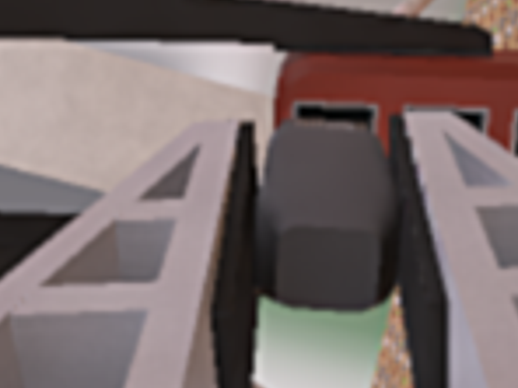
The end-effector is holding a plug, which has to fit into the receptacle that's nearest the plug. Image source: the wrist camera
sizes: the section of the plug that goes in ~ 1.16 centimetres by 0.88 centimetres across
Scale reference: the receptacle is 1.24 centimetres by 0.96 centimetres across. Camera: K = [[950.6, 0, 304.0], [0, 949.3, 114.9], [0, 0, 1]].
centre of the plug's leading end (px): (322, 144)
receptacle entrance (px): (334, 128)
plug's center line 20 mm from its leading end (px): (324, 188)
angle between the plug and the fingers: 10 degrees
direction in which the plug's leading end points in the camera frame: [0.01, -0.22, 0.97]

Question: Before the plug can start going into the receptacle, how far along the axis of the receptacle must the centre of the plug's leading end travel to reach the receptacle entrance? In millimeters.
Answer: Hard to tell from nearly end-on: about 15 to 32 mm. A side view would settle it.
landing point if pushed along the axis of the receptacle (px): (320, 108)
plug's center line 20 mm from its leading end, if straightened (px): (324, 188)

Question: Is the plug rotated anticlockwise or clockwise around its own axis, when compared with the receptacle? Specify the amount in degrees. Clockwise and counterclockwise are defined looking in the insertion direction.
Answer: 2 degrees clockwise

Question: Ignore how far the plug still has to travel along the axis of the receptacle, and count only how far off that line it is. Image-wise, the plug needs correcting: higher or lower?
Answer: Lower

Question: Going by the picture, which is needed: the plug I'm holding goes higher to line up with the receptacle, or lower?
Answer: lower

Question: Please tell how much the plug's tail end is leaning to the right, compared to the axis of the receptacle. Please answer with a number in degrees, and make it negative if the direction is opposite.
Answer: 0
